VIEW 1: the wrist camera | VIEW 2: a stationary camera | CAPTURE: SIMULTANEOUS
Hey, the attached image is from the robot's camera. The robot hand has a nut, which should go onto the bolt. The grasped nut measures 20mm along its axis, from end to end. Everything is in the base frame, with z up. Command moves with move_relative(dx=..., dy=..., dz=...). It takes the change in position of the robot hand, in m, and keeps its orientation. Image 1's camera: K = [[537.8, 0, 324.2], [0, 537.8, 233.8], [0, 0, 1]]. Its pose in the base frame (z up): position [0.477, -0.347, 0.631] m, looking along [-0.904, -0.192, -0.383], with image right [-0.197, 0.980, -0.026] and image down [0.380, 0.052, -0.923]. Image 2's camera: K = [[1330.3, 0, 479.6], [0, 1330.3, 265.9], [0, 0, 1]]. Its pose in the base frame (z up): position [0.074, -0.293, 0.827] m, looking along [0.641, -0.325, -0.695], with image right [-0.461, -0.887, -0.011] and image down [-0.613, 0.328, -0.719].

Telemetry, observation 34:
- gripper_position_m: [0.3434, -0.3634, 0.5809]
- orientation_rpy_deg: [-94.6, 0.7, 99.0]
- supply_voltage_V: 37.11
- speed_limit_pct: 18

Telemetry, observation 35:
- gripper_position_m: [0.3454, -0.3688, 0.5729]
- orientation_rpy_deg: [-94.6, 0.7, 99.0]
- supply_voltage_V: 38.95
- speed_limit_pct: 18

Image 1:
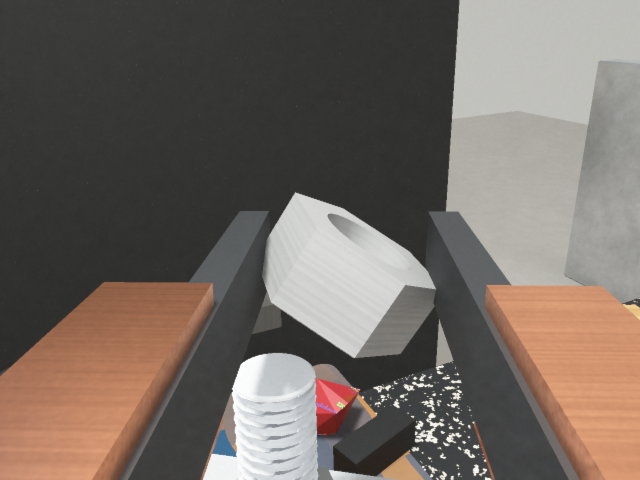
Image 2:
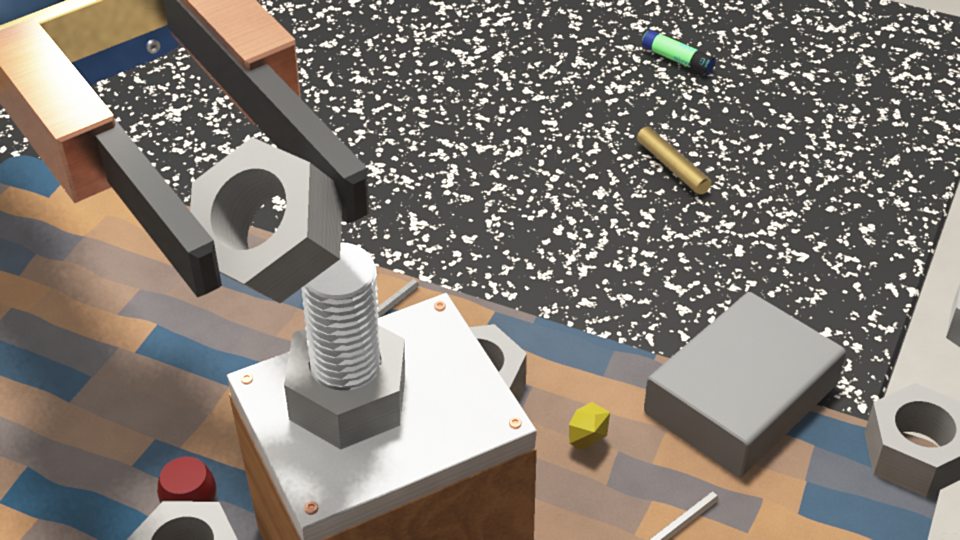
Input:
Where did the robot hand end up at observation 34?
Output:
[0.3434, -0.3634, 0.5809]

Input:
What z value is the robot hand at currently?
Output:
0.5729
